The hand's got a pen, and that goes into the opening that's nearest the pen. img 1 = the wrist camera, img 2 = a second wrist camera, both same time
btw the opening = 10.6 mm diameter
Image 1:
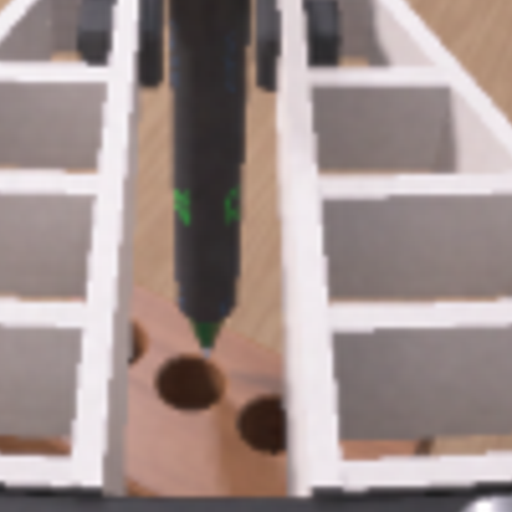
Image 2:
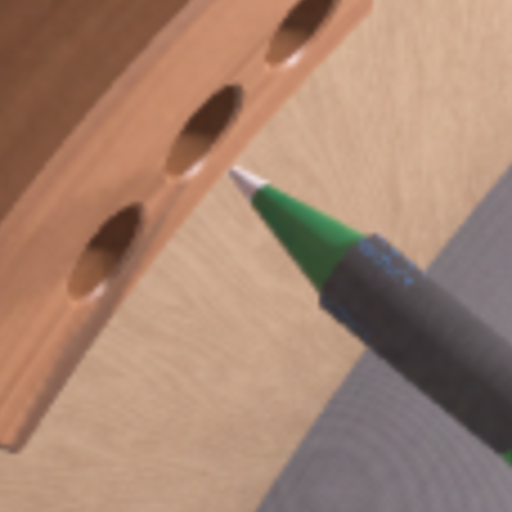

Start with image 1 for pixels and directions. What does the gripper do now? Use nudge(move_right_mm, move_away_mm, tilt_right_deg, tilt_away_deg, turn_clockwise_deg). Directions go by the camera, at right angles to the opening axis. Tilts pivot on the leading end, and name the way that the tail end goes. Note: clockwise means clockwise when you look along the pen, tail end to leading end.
nudge(-2.3, -2.7, 0, 7, 0)
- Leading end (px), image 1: (206, 355)
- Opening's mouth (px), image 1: (191, 382)
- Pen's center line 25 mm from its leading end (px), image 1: (207, 269)
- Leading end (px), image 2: (231, 170)
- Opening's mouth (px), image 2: (204, 134)
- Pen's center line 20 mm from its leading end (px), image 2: (367, 286)
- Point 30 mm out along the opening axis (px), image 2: (431, 306)
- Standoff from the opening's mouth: 3.6 mm
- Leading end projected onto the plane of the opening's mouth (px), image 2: (206, 151)
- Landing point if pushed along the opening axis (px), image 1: (206, 368)
